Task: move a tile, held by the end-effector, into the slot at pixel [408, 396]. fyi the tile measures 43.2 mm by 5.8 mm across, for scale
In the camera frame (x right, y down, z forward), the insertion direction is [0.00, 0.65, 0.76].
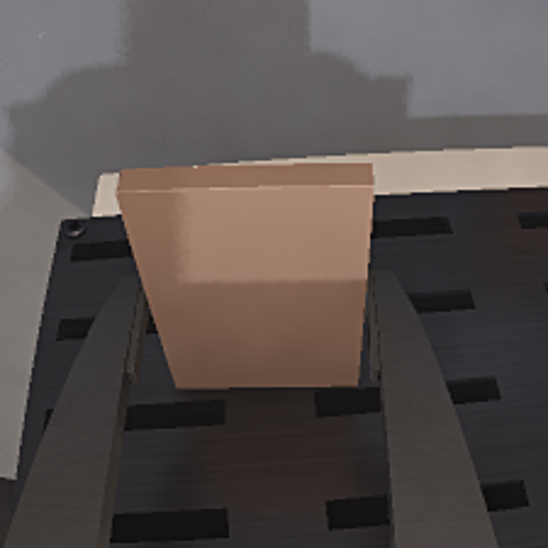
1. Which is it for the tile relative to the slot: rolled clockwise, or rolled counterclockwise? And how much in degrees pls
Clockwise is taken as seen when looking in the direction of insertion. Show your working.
Across its tip, its midline runs from [177, 377] to [357, 375]
Matched to the slot, that would run from [177, 383] to [356, 370]
So it's rolled about 4° clockwise
=> Clockwise, 4°
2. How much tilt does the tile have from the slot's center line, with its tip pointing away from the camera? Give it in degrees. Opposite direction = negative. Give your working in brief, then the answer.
If it were straight, the tile would be seen about 34° from end-on
It's seen about 31° from end-on
Its rear end leans 34 - 31 = 3° toward the camera, so its tip points away from the camera
=> +3
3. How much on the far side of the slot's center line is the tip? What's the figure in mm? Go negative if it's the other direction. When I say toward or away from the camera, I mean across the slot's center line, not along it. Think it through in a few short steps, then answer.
Tip at [266, 377], slot at [408, 396]
Gap along the axis ≈ 1.3 mm
Pushed straight in, it lands at [267, 380]
Its miss has a component of 13.0 px away from the camera
Scale that way ≈ 3.52 px/mm
Offset = 13.0 / 3.52 = 3.7 mm
=> +3.7
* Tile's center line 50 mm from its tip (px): [250, 238]
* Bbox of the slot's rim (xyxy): [313, 375, 501, 417]
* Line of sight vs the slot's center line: 33°
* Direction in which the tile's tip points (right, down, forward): [0.00, 0.60, 0.80]
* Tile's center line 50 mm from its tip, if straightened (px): [249, 225]
